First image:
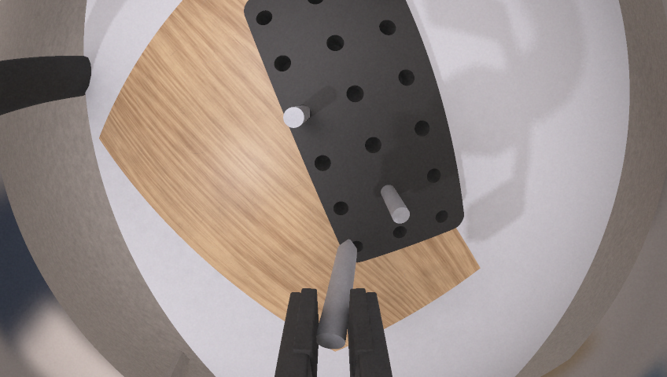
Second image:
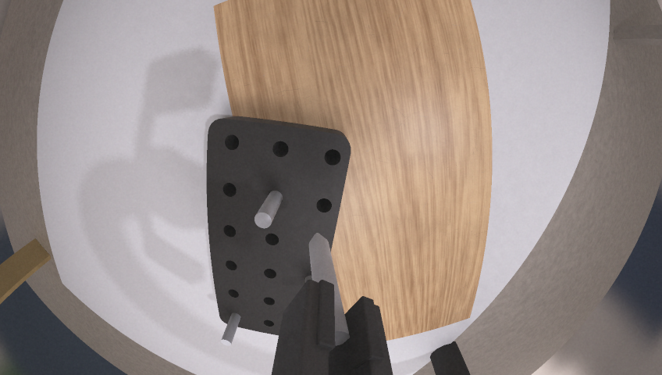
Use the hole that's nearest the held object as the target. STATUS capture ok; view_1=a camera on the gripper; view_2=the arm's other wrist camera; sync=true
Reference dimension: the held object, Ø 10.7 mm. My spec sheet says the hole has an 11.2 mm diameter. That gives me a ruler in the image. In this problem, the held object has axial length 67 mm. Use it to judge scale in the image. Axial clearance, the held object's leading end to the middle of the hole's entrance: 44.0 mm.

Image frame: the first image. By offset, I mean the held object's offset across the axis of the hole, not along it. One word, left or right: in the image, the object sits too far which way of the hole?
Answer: right
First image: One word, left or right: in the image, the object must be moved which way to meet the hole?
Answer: left
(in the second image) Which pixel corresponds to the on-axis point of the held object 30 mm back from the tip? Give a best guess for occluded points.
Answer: x=322, y=271
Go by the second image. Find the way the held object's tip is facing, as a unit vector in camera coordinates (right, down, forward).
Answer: [-0.14, -0.40, 0.91]
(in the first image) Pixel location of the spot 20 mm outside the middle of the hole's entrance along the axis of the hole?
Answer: x=341, y=221
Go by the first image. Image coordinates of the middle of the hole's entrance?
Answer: x=340, y=208
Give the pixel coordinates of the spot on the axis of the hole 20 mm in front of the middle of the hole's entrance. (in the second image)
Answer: x=323, y=217
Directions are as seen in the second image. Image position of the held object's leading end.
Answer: x=317, y=234
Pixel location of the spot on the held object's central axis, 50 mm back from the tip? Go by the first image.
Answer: x=336, y=307
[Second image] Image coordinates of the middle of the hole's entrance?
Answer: x=324, y=205
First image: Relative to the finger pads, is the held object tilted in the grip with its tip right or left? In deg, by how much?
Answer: Right, 8°
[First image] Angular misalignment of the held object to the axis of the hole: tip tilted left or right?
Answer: Right
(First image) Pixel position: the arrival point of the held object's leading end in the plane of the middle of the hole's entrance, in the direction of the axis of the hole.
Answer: x=345, y=207
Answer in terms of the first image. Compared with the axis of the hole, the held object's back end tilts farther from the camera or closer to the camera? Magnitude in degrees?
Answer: Closer, 1°
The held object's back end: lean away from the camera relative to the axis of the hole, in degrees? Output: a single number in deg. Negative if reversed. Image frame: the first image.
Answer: -1
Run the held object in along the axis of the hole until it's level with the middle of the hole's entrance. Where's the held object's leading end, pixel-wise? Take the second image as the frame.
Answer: x=319, y=204
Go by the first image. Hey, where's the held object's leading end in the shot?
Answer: x=348, y=241
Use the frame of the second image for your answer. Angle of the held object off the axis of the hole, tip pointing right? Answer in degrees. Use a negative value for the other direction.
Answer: -8
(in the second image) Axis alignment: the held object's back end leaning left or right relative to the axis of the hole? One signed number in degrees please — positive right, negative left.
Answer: +8
